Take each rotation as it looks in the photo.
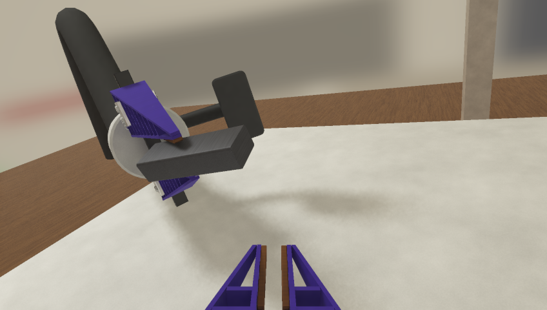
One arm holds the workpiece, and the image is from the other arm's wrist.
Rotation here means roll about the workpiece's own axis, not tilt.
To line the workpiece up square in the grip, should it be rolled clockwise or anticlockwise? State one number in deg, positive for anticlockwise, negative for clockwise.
-15
